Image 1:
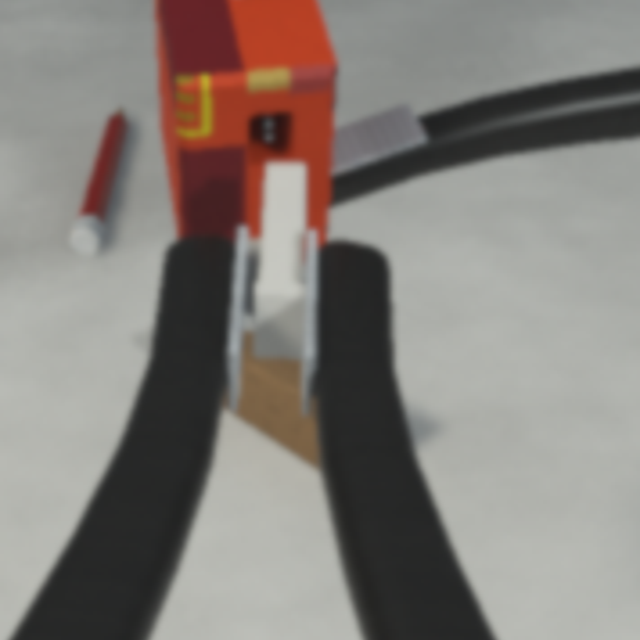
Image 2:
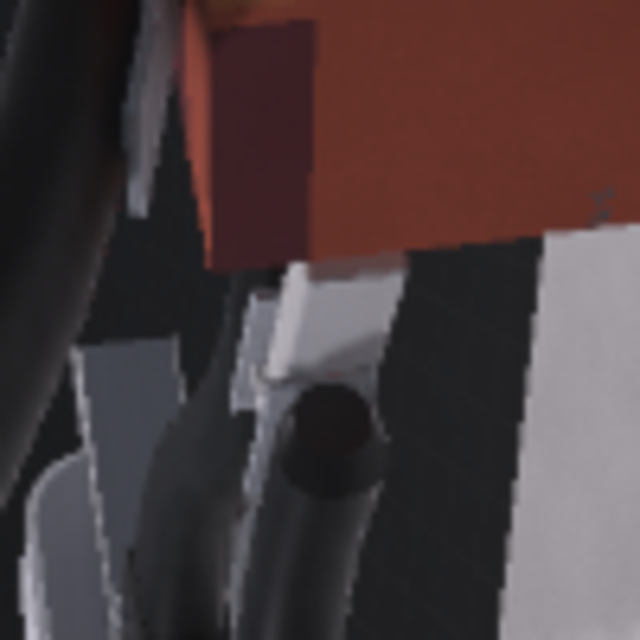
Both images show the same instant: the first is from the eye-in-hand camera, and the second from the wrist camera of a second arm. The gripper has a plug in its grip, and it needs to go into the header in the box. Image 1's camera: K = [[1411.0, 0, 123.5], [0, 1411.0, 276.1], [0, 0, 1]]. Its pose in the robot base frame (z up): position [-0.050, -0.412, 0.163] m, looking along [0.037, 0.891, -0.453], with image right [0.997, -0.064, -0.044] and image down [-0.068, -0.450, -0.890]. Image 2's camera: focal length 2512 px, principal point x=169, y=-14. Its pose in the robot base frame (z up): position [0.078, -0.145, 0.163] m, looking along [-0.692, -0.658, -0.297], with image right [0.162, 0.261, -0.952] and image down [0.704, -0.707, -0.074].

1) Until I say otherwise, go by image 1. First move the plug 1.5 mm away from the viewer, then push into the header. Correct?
No. That move goes the wrong way. Tilt the plug's back end 10° to the right and 6° away from the viewer, pivoting on its tip. Move the plug 1.5 mm toward the viewer. Then push it straight in.

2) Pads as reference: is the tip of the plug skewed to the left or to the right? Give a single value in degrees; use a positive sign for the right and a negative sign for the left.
0

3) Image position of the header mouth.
x=270, y=139

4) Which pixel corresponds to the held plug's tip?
x=285, y=187

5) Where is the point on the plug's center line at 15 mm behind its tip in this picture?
x=281, y=271

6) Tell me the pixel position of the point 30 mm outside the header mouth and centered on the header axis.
x=314, y=321

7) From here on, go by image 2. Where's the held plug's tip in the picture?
x=352, y=248

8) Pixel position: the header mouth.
x=332, y=175

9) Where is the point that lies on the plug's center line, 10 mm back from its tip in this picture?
x=334, y=315

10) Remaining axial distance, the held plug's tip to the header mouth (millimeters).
7.1 mm

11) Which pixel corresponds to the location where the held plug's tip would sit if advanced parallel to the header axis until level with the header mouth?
x=356, y=180

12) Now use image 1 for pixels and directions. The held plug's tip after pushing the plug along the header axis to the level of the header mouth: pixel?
x=275, y=148

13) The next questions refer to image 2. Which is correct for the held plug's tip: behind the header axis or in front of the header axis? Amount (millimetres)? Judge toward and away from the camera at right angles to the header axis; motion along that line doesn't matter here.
0.3 mm in front
